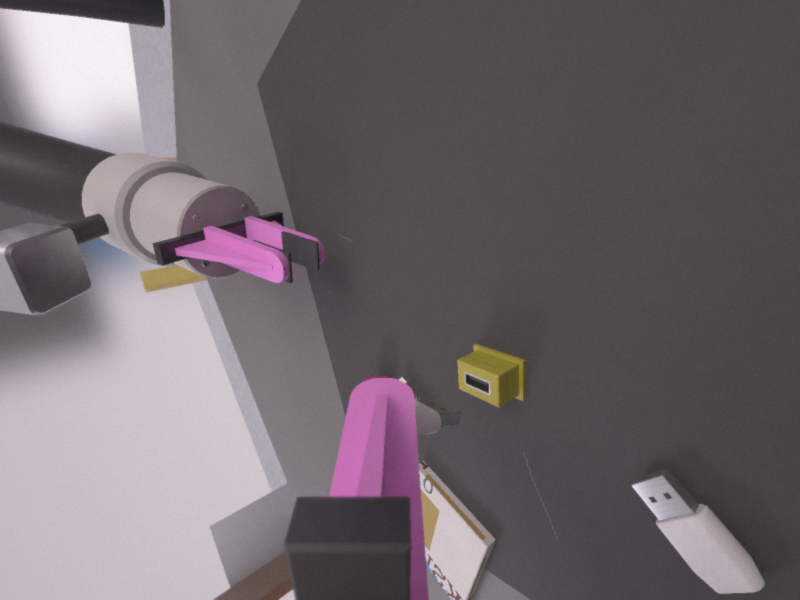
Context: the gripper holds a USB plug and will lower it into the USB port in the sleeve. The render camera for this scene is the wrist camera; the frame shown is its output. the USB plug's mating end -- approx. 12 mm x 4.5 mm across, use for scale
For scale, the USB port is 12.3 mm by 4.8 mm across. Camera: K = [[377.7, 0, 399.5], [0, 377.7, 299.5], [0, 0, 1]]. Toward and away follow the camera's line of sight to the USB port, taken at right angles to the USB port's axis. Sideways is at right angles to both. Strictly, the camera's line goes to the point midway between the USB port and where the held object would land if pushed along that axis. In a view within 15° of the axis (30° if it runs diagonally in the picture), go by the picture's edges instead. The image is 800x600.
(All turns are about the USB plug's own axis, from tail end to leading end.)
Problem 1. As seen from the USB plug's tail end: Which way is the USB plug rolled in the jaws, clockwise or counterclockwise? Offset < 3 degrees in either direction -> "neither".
Counterclockwise
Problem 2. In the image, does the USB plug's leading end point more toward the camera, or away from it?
Away
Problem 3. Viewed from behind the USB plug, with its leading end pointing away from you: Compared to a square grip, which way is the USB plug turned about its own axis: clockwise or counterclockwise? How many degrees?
Counterclockwise, 11 degrees
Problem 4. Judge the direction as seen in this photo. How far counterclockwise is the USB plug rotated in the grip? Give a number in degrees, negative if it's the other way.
11
